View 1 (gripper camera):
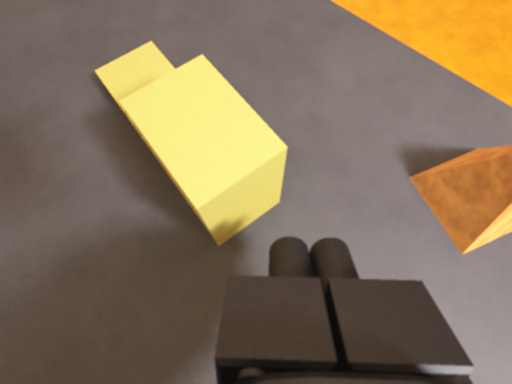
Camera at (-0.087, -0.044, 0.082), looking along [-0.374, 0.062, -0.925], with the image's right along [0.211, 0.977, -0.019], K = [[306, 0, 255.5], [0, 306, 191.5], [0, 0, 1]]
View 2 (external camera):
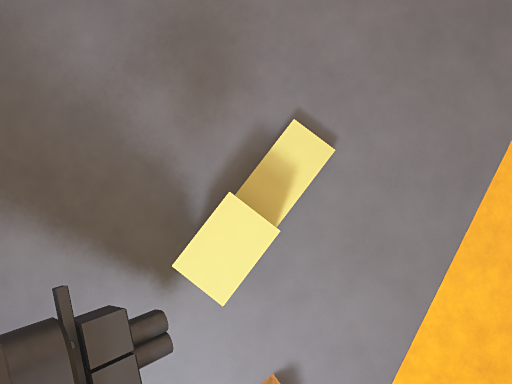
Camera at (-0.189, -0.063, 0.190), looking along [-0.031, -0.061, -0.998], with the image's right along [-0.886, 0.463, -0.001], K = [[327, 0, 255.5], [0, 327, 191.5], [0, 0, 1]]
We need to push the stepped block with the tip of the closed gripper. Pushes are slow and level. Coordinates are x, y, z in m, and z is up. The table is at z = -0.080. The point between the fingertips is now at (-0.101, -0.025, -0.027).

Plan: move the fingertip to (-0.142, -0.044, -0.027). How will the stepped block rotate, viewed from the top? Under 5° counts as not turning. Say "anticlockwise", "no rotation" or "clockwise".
no rotation

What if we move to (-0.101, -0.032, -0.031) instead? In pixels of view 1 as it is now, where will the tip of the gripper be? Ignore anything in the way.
(287, 268)

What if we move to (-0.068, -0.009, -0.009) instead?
(411, 364)

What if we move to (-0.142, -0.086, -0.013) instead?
(110, 178)

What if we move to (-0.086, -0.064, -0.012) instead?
(196, 338)
